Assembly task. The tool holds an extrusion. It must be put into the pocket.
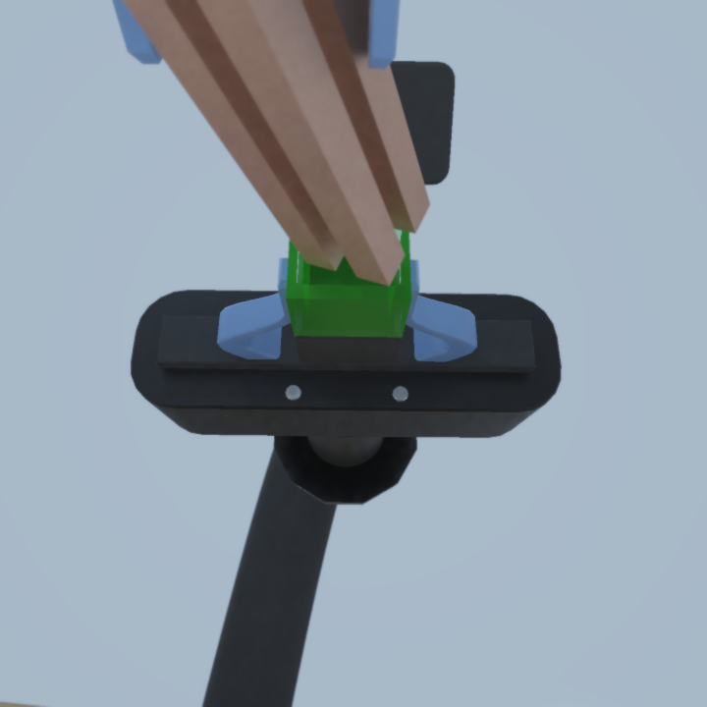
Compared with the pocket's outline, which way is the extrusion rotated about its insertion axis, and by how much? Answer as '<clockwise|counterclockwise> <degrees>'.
clockwise 26.3

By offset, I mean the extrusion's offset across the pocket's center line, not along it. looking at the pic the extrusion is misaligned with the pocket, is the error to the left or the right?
to the right

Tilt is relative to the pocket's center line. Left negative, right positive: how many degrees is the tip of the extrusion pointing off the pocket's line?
19.2°

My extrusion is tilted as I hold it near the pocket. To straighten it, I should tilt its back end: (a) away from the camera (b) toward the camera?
b

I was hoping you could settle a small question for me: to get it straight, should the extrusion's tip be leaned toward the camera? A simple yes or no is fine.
No

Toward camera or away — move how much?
3.2 mm away from the camera.
